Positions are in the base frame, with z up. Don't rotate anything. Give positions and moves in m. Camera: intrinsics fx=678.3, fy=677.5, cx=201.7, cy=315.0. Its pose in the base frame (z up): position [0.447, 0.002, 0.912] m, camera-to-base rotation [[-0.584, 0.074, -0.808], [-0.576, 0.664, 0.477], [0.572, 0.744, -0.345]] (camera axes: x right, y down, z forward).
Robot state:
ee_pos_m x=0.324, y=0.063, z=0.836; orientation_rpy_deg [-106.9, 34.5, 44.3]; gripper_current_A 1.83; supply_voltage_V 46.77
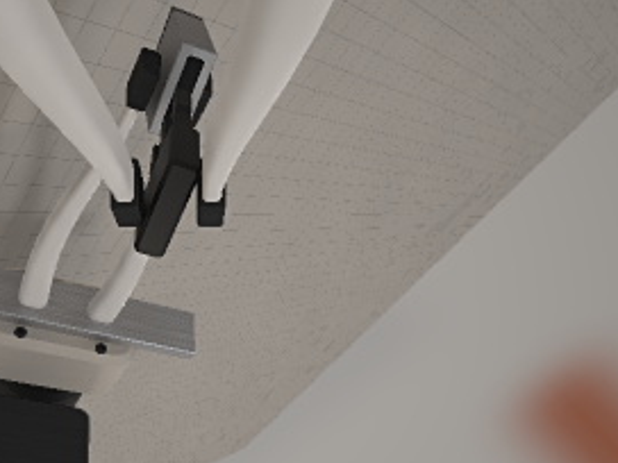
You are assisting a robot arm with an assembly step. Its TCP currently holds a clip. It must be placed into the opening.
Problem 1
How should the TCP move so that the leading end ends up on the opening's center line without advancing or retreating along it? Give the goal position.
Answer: x=0.322, y=0.059, z=0.837
